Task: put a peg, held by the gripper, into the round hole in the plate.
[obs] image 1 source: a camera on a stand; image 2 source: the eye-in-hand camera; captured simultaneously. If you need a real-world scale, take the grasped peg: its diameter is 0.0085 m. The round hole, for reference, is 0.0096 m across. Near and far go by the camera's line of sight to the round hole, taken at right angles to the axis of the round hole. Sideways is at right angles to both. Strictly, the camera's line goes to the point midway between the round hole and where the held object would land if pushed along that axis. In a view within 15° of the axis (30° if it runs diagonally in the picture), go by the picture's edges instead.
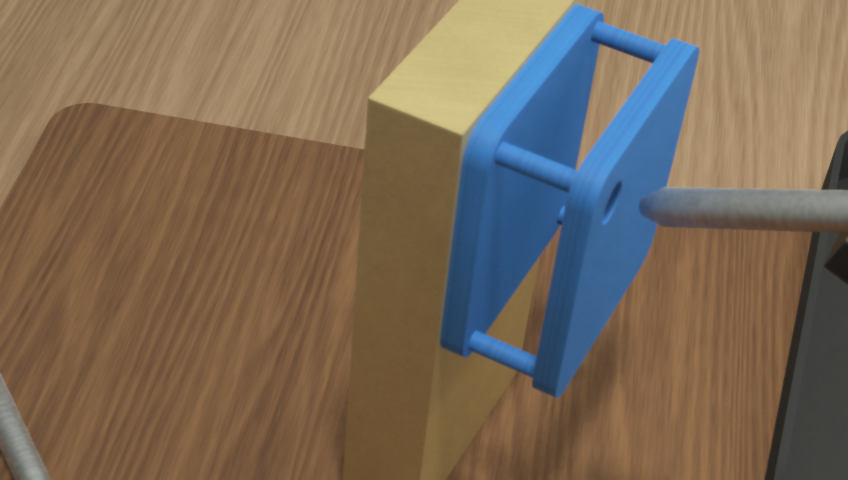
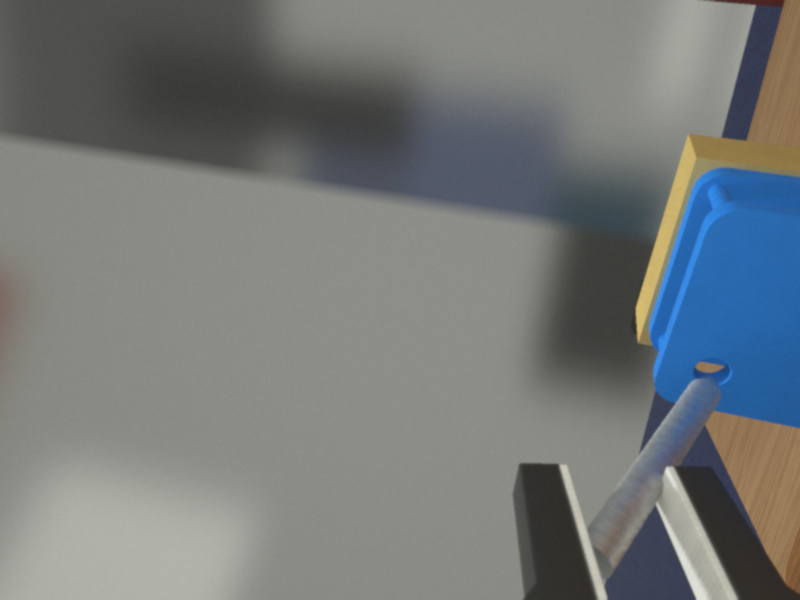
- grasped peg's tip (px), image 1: (643, 206)
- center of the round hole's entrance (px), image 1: (612, 202)
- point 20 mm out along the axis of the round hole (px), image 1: (698, 236)
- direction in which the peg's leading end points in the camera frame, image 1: [-0.84, -0.03, 0.55]
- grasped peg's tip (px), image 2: (710, 383)
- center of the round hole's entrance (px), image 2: (712, 372)
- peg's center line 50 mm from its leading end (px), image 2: (639, 489)
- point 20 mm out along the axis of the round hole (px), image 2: (722, 419)
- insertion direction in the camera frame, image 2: [0.26, -0.52, 0.81]
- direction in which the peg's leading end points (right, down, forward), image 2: [0.64, -0.40, 0.66]
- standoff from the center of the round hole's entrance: 6.6 mm
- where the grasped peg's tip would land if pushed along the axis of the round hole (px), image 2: (707, 369)
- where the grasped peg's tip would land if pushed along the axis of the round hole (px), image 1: (614, 195)
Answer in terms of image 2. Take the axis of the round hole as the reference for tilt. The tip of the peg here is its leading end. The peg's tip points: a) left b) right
b
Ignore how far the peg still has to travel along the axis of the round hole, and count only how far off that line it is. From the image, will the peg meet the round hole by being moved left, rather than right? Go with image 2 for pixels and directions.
No
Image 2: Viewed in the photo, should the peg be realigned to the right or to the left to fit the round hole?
Right
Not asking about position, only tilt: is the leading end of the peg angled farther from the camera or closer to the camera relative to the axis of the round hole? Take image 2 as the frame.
farther
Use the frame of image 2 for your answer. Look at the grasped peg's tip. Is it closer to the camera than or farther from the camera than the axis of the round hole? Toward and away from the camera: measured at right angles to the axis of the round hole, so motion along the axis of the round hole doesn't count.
closer
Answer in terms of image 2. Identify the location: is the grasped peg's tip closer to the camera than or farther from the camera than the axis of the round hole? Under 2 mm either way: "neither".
neither
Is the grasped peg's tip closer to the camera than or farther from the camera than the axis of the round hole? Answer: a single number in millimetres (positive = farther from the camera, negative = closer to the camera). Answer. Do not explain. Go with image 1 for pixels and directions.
-0.4
